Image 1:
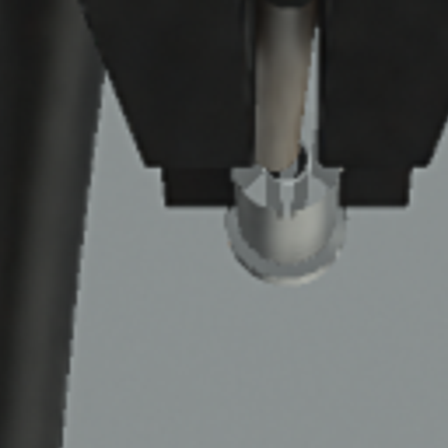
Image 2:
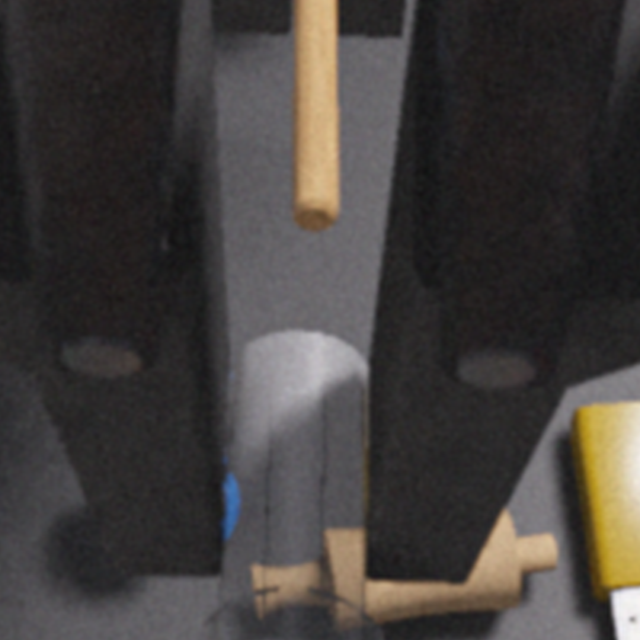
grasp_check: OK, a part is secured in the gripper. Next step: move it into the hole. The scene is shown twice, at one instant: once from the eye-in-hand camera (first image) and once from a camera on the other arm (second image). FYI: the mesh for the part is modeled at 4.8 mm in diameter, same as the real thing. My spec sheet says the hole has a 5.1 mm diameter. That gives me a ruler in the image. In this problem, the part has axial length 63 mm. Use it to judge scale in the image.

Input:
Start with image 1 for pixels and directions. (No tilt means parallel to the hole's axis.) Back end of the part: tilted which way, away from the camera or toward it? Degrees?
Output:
Toward the camera, 5°

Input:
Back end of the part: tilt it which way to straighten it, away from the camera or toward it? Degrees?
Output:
Away from the camera, 5°

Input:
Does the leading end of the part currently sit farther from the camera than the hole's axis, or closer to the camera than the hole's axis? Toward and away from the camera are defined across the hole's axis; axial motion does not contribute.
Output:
closer

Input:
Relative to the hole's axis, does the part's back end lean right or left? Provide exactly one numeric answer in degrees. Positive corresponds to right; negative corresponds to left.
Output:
1

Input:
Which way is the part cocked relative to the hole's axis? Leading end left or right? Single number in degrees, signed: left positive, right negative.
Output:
1
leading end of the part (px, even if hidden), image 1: [275, 149]
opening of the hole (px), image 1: [286, 158]
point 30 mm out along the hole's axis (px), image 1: [286, 75]
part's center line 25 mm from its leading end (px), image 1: [279, 95]
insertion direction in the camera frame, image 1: [-0.06, 0.30, 0.95]
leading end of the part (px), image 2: [315, 219]
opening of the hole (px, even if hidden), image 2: [299, 372]
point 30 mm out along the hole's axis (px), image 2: [306, 140]
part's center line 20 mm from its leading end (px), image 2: [315, 96]
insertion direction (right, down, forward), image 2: [0.00, 0.88, -0.48]
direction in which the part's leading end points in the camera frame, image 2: [0.03, 0.83, -0.56]
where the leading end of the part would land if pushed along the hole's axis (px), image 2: [309, 410]
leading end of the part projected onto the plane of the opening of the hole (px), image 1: [276, 210]

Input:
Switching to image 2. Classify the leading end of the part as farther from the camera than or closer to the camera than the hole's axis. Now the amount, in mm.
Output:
6.2 mm farther
